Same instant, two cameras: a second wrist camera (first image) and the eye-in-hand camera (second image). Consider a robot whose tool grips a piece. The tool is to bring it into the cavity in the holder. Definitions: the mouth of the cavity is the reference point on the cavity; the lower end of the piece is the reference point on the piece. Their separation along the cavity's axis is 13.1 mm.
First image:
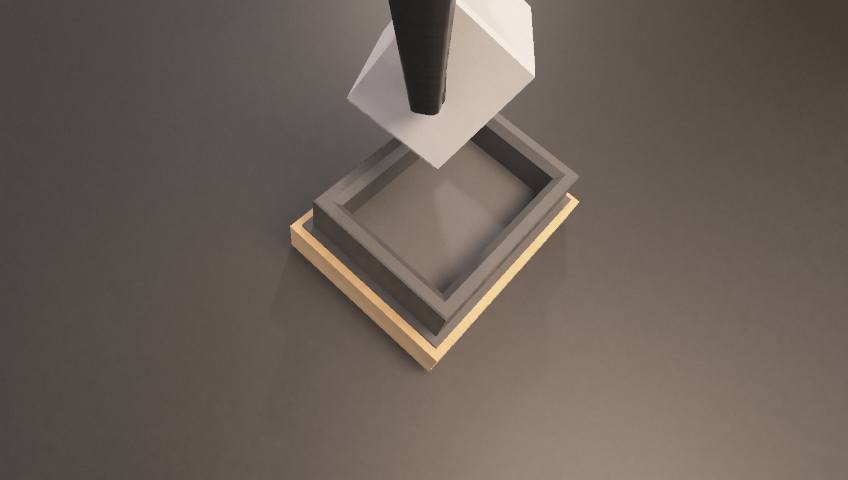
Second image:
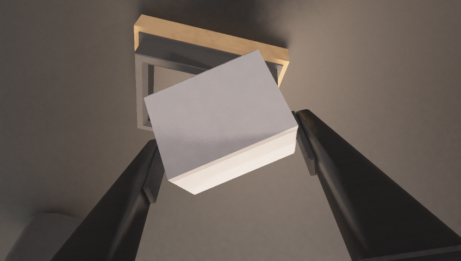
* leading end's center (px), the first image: (406, 96)
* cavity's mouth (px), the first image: (455, 187)
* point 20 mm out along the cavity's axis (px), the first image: (475, 138)
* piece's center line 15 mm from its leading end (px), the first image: (445, 52)
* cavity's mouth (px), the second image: (200, 109)
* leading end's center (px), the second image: (208, 90)
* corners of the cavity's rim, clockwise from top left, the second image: (146, 66), (262, 92), (243, 143), (146, 123)
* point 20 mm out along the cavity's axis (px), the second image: (192, 141)
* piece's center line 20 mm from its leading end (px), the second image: (228, 137)
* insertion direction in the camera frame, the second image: [0.09, -0.71, 0.70]
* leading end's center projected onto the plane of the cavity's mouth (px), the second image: (213, 70)
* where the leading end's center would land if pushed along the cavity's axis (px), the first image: (398, 130)

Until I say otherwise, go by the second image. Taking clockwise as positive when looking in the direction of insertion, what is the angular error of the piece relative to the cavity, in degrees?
-24.7°

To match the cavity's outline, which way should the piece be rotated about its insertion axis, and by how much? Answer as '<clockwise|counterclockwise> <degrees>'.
clockwise 24.7

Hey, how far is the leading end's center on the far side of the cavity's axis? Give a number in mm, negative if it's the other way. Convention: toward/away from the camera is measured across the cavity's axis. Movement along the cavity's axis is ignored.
-22.1

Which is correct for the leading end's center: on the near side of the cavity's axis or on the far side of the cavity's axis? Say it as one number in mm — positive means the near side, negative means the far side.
22.1

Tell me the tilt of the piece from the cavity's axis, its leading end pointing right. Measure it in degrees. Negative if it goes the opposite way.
-29.5

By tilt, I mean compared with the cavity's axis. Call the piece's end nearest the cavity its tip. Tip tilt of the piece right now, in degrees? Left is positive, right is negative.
+29.5°

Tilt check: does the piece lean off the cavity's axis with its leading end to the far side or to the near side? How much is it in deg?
near side, 14.0°
